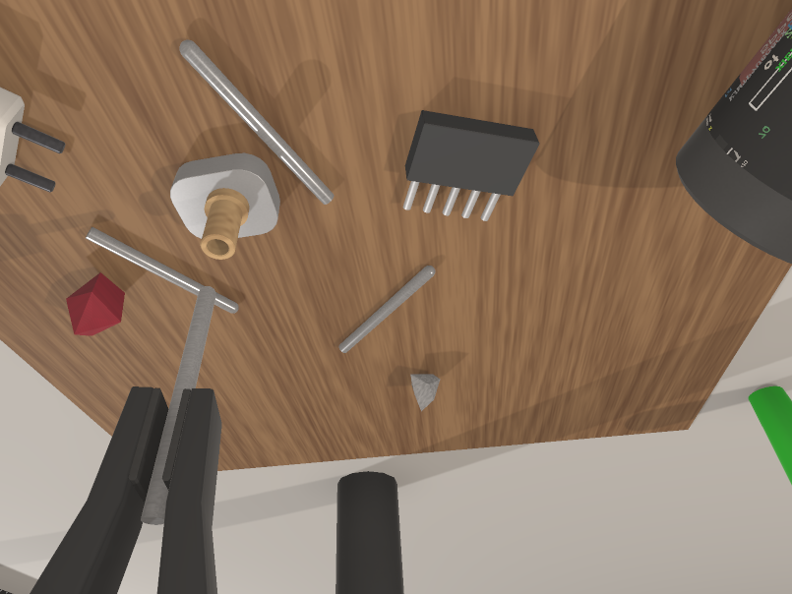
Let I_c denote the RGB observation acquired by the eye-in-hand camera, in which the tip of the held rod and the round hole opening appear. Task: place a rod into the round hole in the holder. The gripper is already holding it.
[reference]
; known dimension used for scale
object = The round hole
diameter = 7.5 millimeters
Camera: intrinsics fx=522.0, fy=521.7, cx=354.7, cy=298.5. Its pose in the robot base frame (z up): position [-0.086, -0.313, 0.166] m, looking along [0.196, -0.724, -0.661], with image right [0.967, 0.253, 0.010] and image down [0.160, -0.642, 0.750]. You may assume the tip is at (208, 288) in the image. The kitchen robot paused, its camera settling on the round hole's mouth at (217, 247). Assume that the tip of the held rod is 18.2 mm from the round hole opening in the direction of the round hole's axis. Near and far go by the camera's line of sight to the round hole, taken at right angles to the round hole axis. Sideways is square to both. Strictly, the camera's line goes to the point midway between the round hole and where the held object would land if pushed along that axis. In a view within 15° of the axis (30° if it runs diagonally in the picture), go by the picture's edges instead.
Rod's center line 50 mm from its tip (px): (174, 430)
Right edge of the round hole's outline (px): (228, 250)
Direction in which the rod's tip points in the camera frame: [-0.01, -0.75, 0.66]
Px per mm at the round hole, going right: 3.0
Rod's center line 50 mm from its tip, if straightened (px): (174, 430)
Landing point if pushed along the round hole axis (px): (217, 249)

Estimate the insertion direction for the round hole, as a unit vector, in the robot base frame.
[0.00, 0.00, -1.00]

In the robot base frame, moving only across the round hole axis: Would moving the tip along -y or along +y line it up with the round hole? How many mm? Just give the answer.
+y, 0.7 mm

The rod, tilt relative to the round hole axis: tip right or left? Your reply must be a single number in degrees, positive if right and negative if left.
0

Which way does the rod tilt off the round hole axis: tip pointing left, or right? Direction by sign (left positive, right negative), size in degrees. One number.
0

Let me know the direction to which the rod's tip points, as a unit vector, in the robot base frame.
[0.00, 0.00, -1.00]
